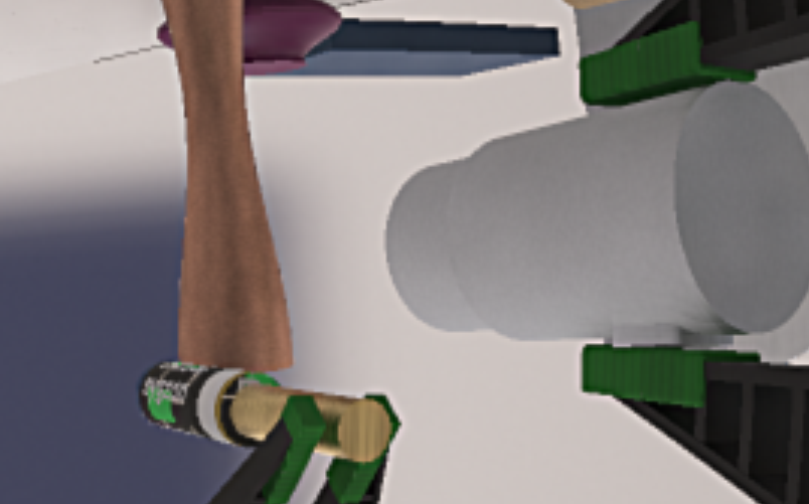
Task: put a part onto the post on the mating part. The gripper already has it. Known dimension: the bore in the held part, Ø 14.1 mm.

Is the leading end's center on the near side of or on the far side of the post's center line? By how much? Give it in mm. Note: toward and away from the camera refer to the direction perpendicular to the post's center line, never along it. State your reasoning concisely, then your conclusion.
Leading end at (450, 247), post at (364, 430)
Gap along the axis ≈ 69.9 mm
Pushed straight on, it lands at (245, 260)
Its miss has a component of 131.9 px to the near side
Scale that way ≈ 4.25 px/mm
Offset = 131.9 / 4.25 = 31.0 mm
=> Near side, 31.0 mm
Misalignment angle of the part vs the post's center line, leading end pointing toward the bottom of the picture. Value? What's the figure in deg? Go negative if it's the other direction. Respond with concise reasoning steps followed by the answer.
Leading end at (450, 247)
50 mm back along its center line: (698, 213)
If it were straight, that would be at (688, 234)
The difference has a component of 22.6 px toward the top of the picture
At about 8.74 px/mm, that's 22.6 / 8.74 = 2.6 mm
Its rear end leans asin(2.6 / 50) = 3° that way, so its leading end points toward the bottom of the picture
=> 3
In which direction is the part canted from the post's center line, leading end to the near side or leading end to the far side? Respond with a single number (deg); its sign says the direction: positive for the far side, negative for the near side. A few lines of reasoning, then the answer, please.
Leading end at (450, 247)
50 mm back along its center line: (698, 213)
If it were straight, that would be at (688, 234)
The difference has a component of 10.1 px to the far side
At about 5.66 px/mm, that's 10.1 / 5.66 = 1.8 mm
Its rear end leans asin(1.8 / 50) = 2° that way, so its leading end points to the near side
=> -2
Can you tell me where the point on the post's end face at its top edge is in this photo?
(367, 399)
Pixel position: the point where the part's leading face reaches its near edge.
(383, 239)
